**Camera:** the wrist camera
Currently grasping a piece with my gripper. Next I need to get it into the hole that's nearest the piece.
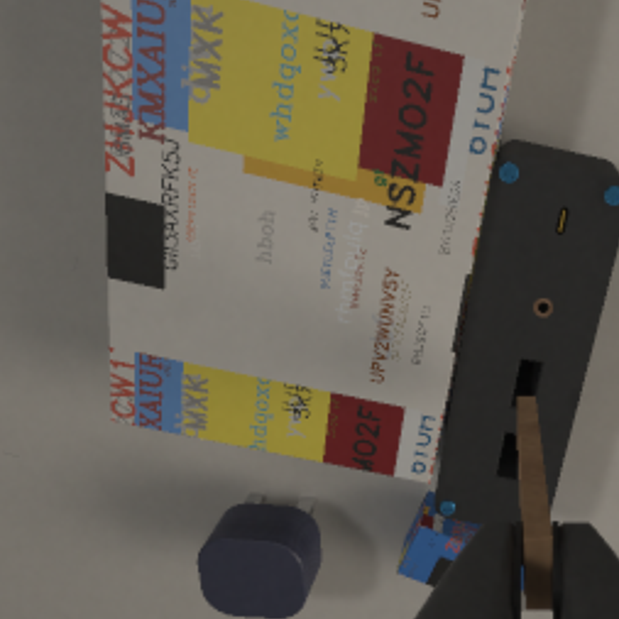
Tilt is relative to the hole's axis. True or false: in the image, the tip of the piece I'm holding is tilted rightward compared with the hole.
False
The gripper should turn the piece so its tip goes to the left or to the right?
So the tip goes to the right.
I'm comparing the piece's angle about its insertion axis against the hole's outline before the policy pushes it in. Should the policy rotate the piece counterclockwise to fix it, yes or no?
No.
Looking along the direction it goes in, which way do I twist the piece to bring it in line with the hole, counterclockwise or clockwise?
Twist it 12° clockwise.
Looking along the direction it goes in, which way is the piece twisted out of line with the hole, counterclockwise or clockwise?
It's twisted 12° counterclockwise out of line.
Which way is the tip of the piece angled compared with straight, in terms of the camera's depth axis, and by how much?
Away from the camera, 7°
